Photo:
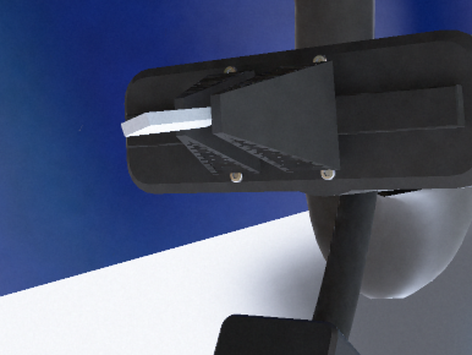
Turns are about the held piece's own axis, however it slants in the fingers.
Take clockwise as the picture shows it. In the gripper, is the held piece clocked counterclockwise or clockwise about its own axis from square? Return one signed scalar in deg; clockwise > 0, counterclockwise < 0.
-15.8
